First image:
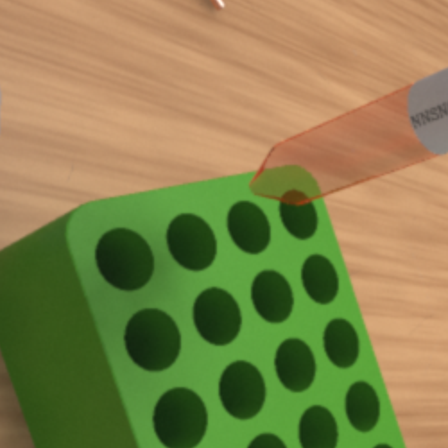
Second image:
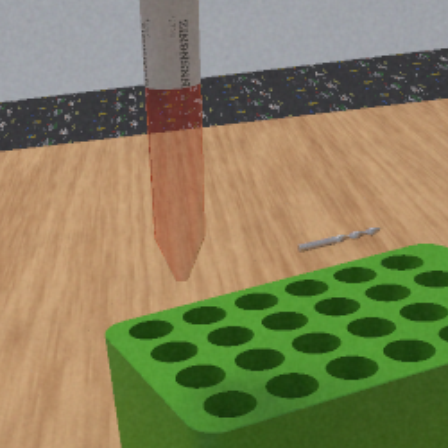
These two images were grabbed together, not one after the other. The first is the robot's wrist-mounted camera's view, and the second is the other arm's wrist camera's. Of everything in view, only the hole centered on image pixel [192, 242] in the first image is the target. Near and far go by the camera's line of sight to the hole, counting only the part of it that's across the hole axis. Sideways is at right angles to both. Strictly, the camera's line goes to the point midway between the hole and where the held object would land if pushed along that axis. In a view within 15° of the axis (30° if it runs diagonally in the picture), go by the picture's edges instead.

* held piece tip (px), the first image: [255, 187]
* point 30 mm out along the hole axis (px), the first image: [262, 213]
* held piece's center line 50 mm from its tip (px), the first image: [416, 123]
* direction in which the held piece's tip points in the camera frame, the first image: [-0.73, 0.17, 0.67]
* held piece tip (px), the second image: [181, 279]
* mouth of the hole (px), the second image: [200, 376]
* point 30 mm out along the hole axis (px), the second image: [193, 289]
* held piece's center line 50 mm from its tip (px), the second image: [173, 99]
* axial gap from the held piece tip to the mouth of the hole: 3.6 cm
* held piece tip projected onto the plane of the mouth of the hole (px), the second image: [191, 387]
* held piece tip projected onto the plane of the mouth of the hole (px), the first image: [169, 226]

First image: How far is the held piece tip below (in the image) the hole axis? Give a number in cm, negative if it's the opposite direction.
-0.6

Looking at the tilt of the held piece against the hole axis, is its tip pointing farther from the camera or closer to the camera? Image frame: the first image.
farther

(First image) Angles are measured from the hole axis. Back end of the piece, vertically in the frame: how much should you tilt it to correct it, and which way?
1.8°, up

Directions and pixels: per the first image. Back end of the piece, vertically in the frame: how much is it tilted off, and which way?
1.8°, down

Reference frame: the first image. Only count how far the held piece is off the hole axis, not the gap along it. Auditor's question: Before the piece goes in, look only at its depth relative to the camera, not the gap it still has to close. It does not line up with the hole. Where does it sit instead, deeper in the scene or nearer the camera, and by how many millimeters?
Nearer the camera, 5 mm

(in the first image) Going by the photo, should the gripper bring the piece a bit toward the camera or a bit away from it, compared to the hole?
A bit away from the camera, 5 mm.

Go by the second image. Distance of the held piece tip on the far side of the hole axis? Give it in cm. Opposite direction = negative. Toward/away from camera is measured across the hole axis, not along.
-0.7

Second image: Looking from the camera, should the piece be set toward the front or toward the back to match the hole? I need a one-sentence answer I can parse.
It should be set toward the back.
